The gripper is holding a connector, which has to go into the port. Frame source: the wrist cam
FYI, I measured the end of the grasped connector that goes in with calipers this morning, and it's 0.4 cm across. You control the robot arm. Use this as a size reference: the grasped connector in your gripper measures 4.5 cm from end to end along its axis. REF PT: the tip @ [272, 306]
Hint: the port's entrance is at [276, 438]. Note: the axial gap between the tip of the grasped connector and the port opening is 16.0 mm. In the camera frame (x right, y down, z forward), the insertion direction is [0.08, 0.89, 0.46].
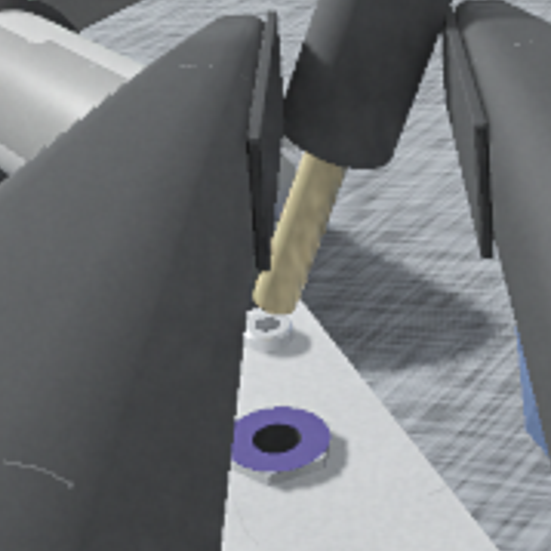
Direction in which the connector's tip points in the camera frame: [-0.29, 0.85, 0.43]

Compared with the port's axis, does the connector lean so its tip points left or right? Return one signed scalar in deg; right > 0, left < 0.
-22
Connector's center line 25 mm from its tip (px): [360, 65]
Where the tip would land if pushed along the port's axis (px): [286, 452]
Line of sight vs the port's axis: 54 degrees
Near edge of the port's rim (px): [278, 454]

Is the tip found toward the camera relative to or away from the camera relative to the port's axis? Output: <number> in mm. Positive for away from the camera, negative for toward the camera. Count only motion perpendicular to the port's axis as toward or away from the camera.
-2.2

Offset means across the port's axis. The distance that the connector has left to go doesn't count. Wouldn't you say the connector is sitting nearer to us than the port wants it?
Yes
